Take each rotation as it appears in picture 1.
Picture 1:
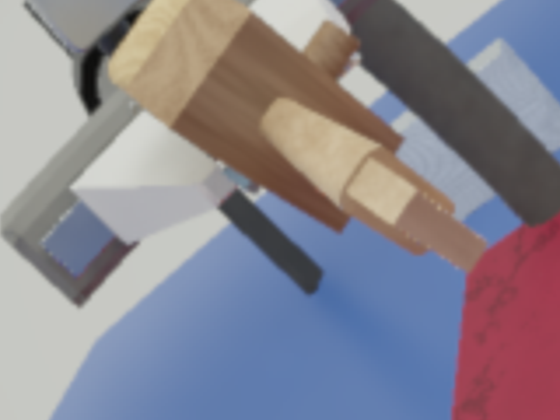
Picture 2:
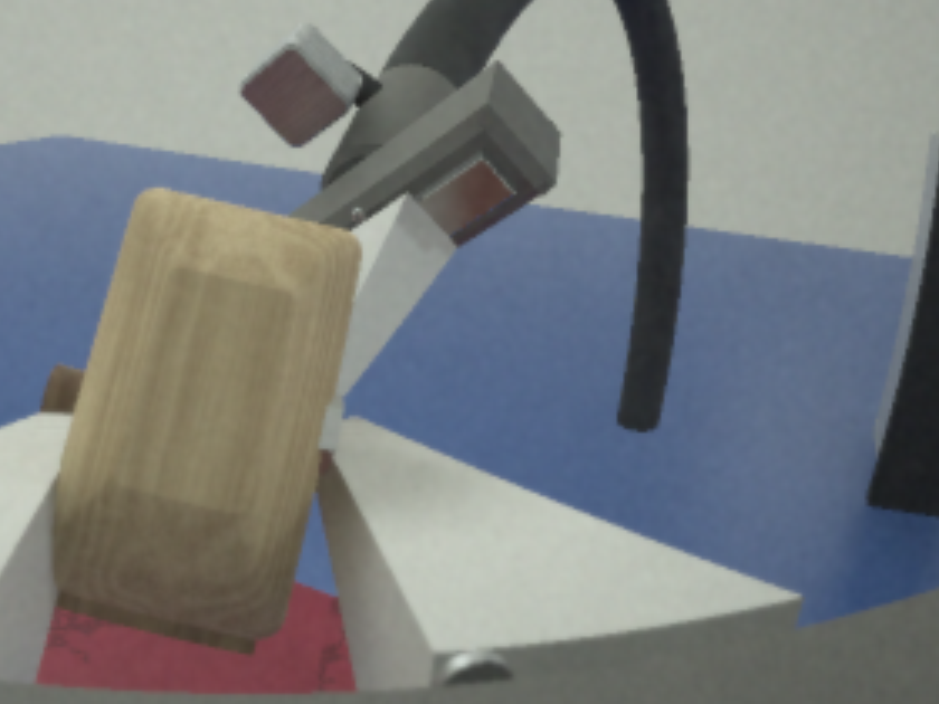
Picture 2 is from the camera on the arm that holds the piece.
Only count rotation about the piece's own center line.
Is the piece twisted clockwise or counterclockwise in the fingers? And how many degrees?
12 deg counterclockwise
